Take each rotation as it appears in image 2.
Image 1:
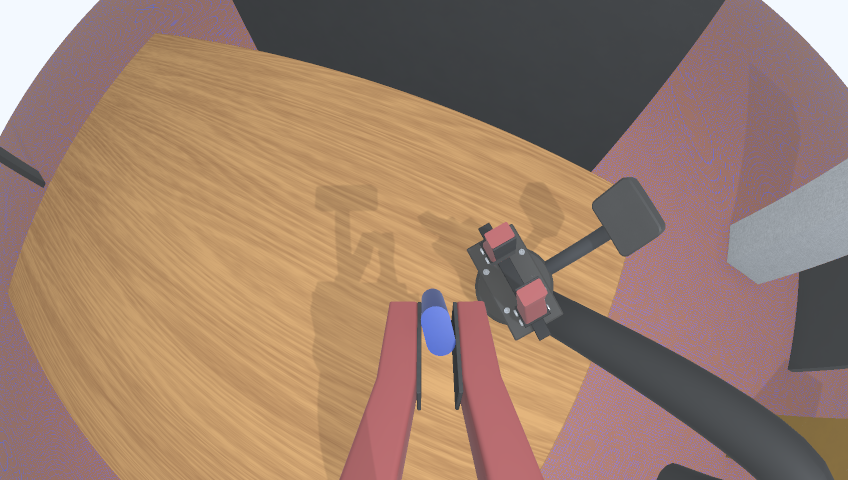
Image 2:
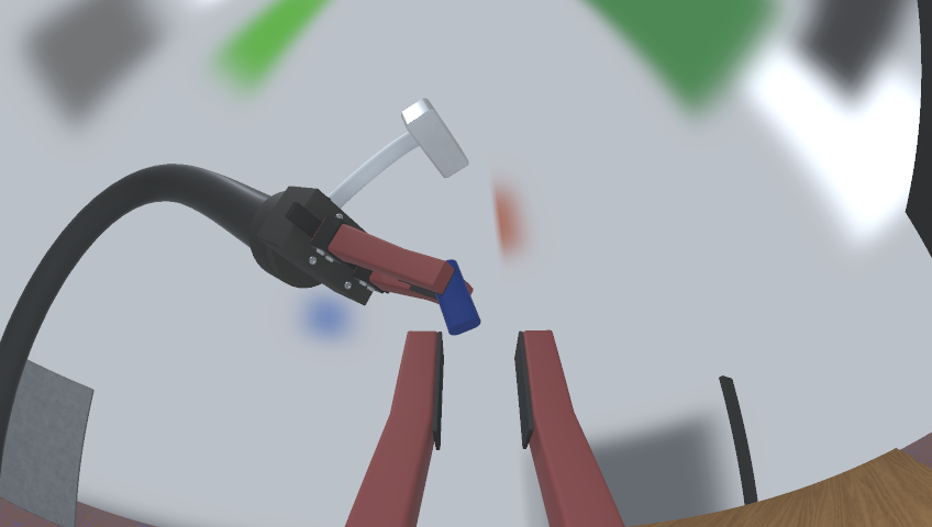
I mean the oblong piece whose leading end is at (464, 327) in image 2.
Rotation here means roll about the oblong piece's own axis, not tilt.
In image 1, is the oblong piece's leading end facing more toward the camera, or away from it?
away
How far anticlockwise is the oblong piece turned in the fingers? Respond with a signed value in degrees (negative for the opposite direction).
-14
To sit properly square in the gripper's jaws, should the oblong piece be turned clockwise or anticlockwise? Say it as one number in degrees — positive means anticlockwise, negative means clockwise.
+14
